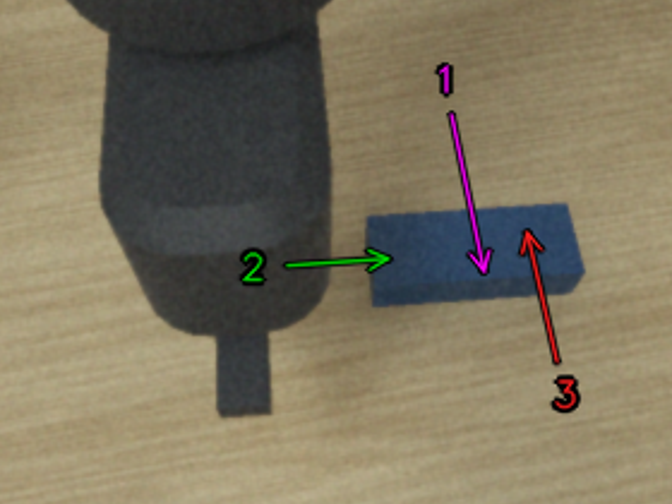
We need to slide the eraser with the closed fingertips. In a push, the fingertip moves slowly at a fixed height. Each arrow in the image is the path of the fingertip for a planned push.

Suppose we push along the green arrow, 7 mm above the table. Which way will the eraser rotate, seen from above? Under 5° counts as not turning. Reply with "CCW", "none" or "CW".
none
